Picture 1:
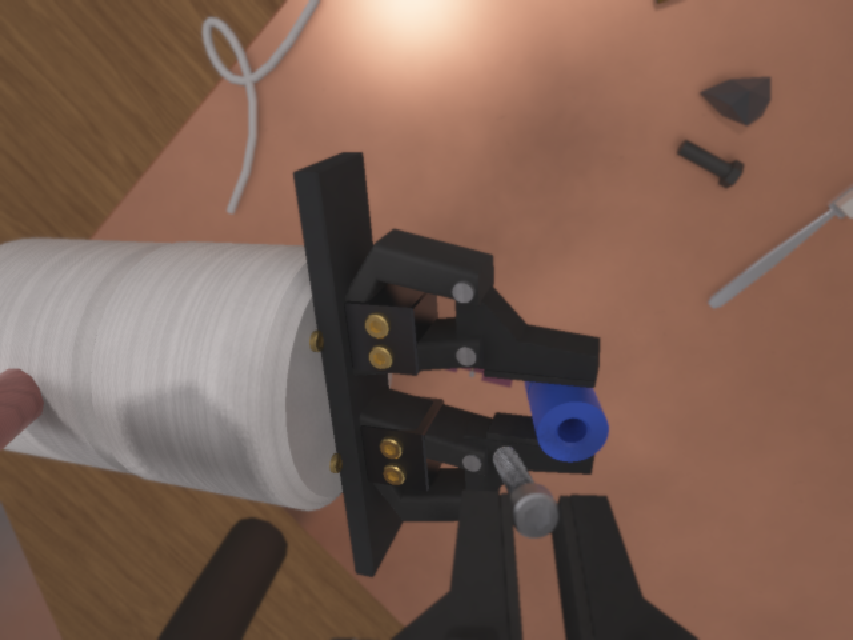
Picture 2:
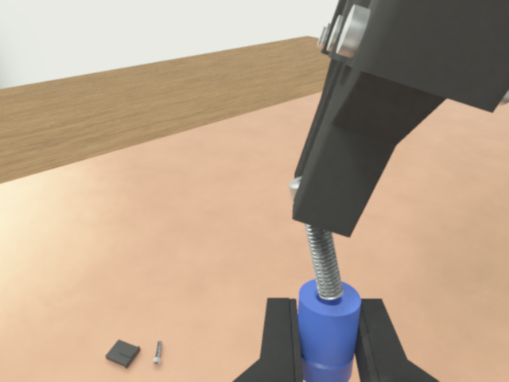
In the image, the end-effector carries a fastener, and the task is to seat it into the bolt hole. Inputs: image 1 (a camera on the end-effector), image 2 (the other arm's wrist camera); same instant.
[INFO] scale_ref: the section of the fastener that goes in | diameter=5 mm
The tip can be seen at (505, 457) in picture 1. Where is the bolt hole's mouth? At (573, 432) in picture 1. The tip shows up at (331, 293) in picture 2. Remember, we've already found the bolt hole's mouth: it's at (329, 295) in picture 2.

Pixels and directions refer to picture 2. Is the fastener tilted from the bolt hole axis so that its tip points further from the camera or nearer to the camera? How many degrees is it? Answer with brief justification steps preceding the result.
If it were straight, the fastener would be seen about 54° from end-on
It's seen about 59° from end-on
Its tail end leans 59 - 54 = 5° further from the camera, so its tip points nearer to the camera
Final answer: 5° nearer
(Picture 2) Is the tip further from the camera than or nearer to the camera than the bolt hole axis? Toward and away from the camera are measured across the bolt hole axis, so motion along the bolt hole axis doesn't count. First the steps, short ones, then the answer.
Picture 2: tip at (331, 293), bolt hole at (329, 295)
Picture 1: tip at (505, 457), bolt hole at (573, 432)
Let g be the gap along the axis, d the offset away from picture 2's camera, and s the offset to the right in picture 2
s ≈ 0.3 mm
In picture 2 it looks 0.5 mm out along the axis: 0.81 g + 0.59 d = 0.5
In picture 1 it looks -13.8 mm across the axis (right is positive): 0.87 d - 0.49 s = -13.8
Solving: g = 12.0 mm, d = -15.7 mm
Final answer: Nearer
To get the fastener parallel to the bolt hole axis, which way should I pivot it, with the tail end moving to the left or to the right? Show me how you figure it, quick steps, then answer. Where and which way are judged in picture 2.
Tip at (331, 293)
10 mm back along its center line: (322, 247)
If it were straight, that would be at (335, 249)
The difference has a component of 13.2 px to the left
At about 5.37 px/mm, that's 13.2 / 5.37 = 2.5 mm
Its tail end leans asin(2.5 / 10) = 14° that way, so its tip points to the right
Final answer: Right
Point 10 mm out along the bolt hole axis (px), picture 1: (582, 461)
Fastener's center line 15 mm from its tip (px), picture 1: (523, 492)
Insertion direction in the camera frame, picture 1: [0.02, -0.41, 0.91]
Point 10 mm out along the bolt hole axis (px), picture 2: (332, 260)
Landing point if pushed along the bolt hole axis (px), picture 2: (326, 341)
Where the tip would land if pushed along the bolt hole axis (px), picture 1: (500, 423)
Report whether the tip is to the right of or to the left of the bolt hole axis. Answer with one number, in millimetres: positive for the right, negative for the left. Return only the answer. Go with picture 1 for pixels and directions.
-14.4
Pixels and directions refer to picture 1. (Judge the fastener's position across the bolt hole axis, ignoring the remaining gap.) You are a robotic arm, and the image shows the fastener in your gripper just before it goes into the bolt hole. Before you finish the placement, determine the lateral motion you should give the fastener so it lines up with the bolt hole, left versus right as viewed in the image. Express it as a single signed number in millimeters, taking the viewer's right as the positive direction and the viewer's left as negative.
+14.4 mm
